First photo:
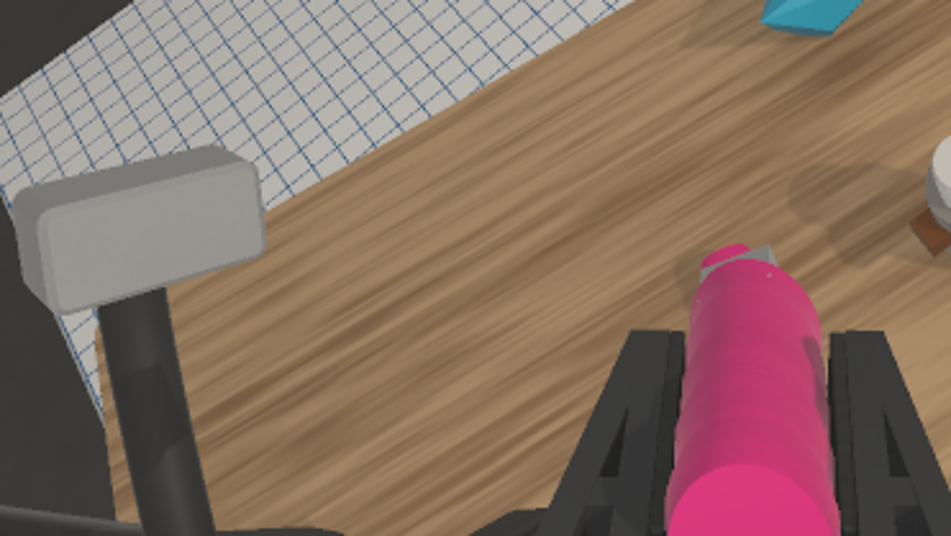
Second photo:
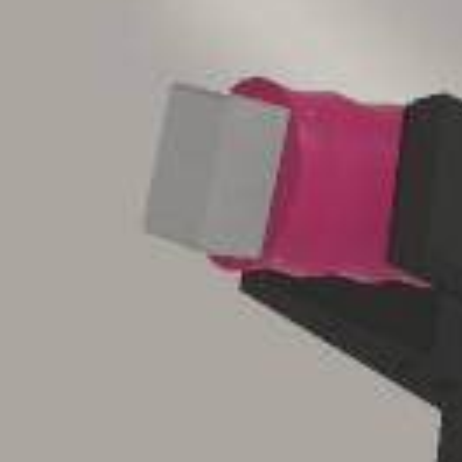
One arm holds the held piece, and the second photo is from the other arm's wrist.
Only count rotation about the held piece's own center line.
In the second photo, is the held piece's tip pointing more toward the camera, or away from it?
toward

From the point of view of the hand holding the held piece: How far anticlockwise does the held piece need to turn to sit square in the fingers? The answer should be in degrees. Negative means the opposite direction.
-22

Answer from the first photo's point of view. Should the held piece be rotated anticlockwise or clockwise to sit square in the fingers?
clockwise
